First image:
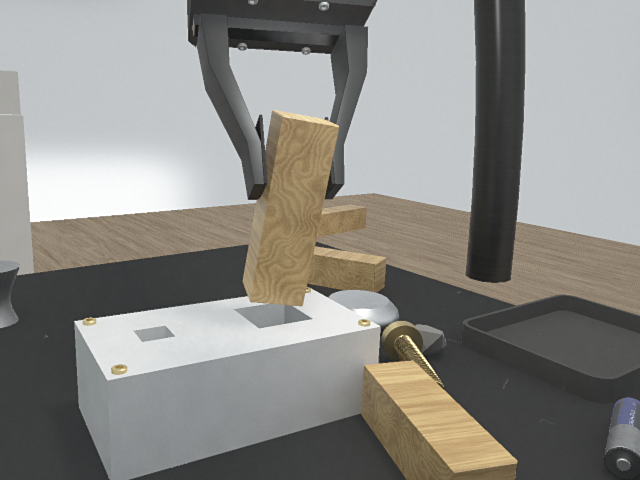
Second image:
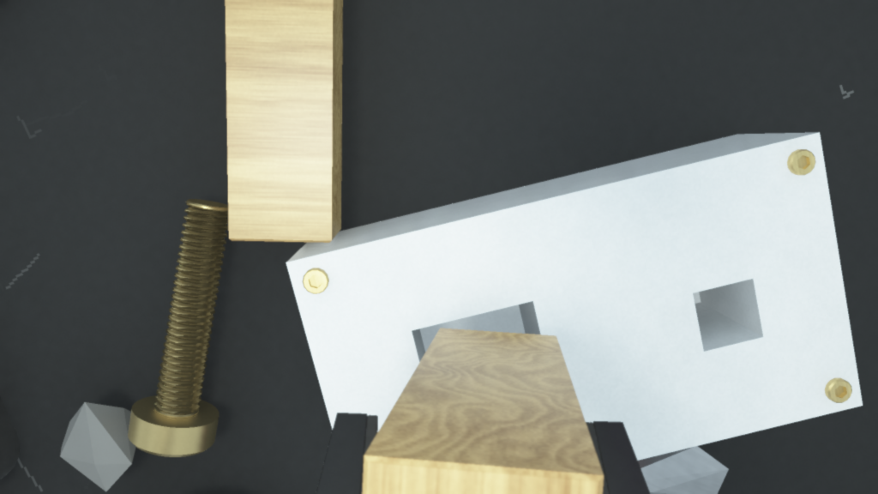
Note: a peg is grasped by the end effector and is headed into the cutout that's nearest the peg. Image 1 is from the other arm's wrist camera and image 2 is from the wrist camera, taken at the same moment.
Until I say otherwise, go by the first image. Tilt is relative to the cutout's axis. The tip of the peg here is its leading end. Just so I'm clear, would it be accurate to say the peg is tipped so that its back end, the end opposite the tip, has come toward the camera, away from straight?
Yes

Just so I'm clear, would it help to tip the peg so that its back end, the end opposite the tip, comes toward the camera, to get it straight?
No

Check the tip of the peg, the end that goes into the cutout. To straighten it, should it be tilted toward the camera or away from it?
Toward the camera

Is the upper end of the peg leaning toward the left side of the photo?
No

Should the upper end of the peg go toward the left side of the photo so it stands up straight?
Yes

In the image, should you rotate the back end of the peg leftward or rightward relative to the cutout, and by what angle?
Leftward, 9°

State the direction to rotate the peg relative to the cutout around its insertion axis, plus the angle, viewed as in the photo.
counterclockwise, 16°

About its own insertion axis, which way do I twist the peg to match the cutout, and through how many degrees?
Counterclockwise, through 16 degrees.

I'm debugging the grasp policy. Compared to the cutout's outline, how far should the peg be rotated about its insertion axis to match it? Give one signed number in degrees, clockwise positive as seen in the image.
-16°

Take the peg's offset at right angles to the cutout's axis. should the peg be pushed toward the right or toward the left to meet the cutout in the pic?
toward the right

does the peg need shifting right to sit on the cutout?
yes

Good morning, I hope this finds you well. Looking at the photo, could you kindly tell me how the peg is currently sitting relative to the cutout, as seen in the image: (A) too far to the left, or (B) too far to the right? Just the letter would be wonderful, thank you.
A
